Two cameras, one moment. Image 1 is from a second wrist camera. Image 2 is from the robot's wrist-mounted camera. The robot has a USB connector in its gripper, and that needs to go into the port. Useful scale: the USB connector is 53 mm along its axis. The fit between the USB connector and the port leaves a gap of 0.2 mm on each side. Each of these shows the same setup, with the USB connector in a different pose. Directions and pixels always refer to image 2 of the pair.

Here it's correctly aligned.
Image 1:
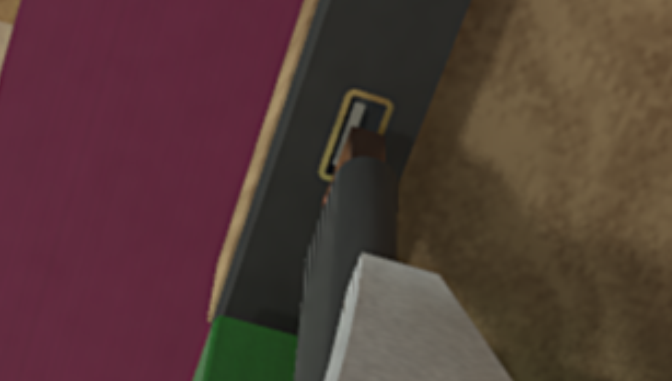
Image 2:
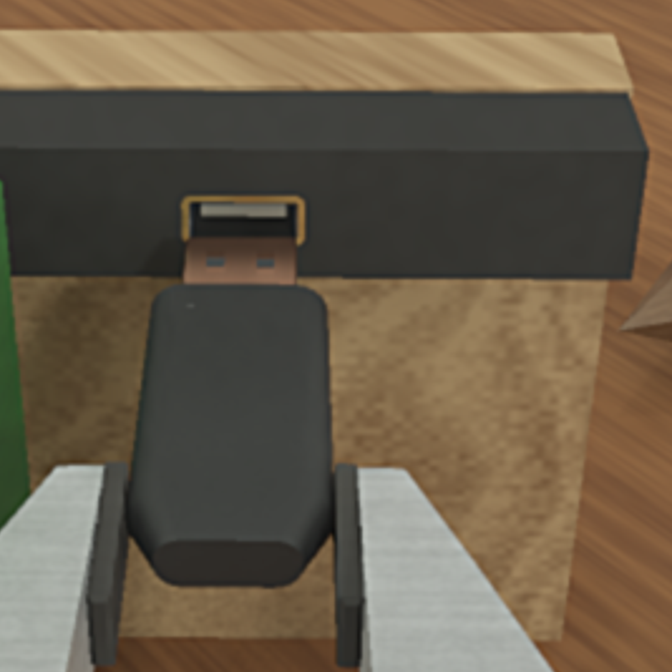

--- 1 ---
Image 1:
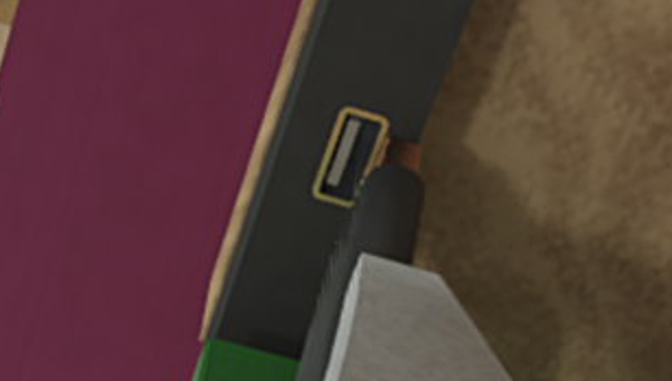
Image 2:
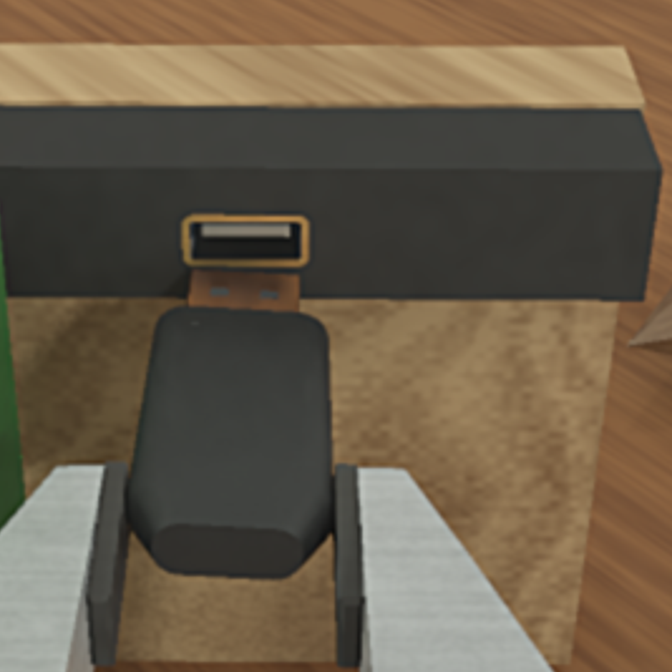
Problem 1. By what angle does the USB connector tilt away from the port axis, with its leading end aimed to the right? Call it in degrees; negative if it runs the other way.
+1
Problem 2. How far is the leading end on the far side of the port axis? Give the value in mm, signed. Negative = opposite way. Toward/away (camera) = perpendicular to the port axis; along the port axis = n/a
+5.1
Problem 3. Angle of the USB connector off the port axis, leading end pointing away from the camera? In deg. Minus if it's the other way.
+6
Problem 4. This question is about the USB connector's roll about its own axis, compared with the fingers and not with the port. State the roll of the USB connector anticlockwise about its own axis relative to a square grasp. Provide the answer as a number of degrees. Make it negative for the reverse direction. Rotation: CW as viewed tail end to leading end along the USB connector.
-3
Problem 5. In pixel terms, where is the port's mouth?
[245, 241]
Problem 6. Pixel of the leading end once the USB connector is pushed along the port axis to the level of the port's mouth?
[245, 281]
